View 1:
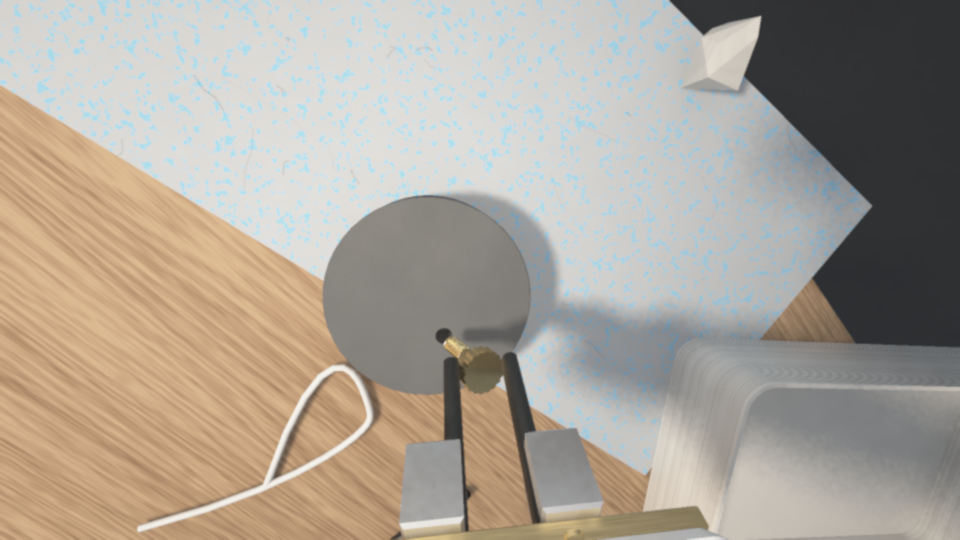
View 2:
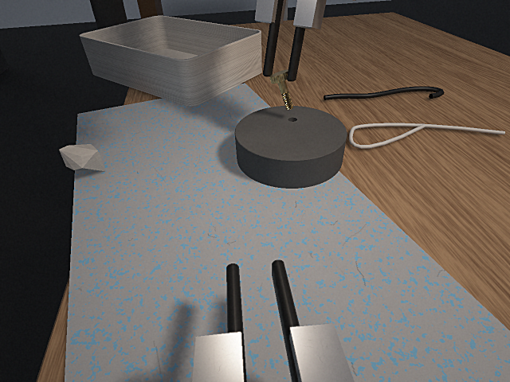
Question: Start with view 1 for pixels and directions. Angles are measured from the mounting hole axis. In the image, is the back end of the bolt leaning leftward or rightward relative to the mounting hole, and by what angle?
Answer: Rightward, 20.8°
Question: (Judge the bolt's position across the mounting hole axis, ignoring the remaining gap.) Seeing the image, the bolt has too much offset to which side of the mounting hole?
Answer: The right
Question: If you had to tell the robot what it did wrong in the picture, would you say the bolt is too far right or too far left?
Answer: I'd say it's too far right.
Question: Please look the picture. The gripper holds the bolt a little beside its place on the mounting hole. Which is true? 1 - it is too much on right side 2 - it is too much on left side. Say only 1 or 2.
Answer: 1
